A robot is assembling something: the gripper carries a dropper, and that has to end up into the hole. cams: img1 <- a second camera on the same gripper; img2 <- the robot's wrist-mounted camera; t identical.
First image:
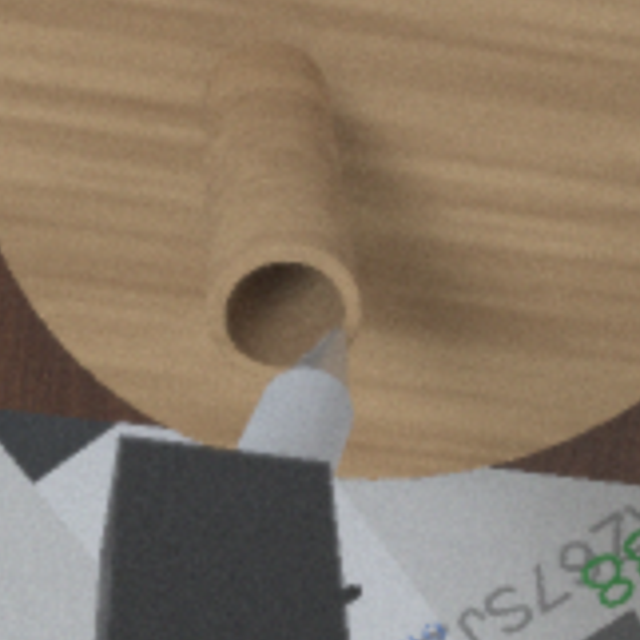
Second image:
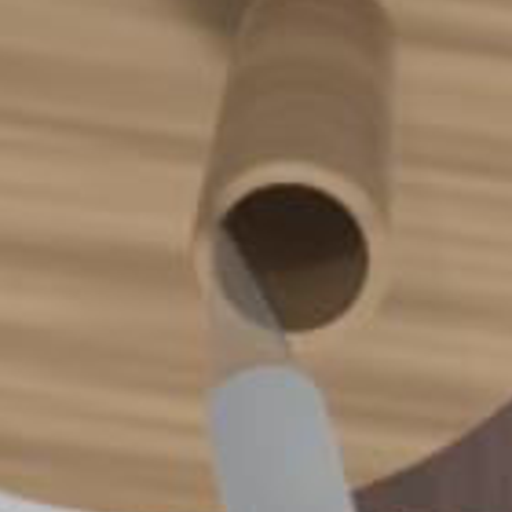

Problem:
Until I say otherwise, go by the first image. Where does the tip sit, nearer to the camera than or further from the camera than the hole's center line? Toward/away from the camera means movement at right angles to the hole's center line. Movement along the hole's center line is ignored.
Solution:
Further

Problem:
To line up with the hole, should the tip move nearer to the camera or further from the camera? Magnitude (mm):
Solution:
3.0 mm nearer

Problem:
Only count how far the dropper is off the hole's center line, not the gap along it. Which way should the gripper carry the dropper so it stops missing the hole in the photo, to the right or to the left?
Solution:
It should carry it to the left.

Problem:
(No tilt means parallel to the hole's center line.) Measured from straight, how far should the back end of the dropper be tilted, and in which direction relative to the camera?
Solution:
13°, away from the camera

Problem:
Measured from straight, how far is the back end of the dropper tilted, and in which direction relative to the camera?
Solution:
13°, toward the camera

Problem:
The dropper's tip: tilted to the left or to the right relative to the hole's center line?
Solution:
Right
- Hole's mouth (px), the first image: (284, 315)
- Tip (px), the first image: (338, 334)
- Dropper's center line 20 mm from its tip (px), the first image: (313, 394)
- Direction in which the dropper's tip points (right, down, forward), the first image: [0.20, -0.42, 0.88]
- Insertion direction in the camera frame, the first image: [0.00, -0.60, 0.80]
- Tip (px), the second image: (217, 236)
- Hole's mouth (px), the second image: (290, 259)
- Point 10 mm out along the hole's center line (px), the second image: (284, 305)
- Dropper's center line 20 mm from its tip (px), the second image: (253, 374)
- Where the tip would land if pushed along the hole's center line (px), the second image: (218, 234)
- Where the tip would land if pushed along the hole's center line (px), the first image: (338, 332)

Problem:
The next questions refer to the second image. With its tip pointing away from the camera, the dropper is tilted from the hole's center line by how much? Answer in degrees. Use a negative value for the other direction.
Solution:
-9

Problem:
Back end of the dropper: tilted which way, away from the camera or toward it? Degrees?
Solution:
Away from the camera, 9°
